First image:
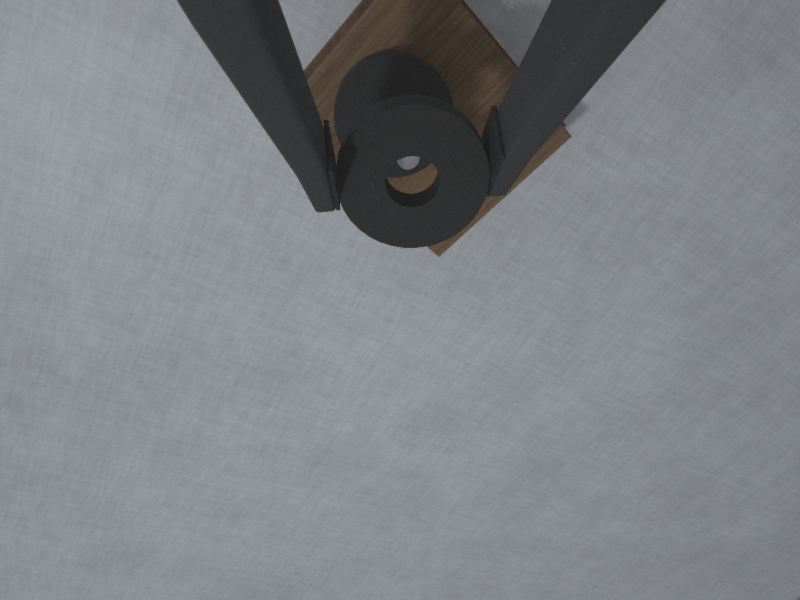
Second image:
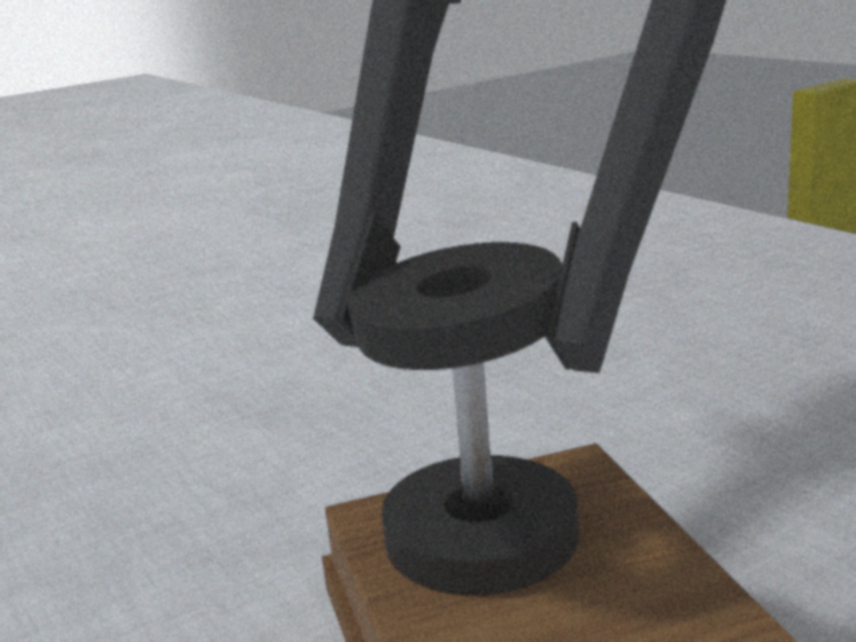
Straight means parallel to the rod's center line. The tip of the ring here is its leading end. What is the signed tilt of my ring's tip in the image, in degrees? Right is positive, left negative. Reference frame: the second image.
6°
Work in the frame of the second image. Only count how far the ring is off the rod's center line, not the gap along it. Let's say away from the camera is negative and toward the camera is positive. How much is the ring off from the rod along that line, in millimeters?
+2.6 mm
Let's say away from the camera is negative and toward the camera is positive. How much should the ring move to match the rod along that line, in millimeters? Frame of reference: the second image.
-2.6 mm
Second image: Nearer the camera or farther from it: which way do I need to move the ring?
Farther from it.
